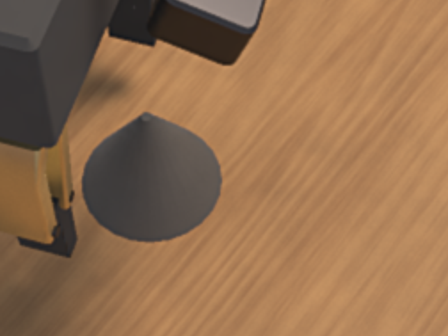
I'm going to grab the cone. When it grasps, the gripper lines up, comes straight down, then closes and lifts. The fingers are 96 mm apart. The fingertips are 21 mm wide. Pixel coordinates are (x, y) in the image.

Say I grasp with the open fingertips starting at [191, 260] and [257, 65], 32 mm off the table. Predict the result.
The fingers miss it, and close on air.
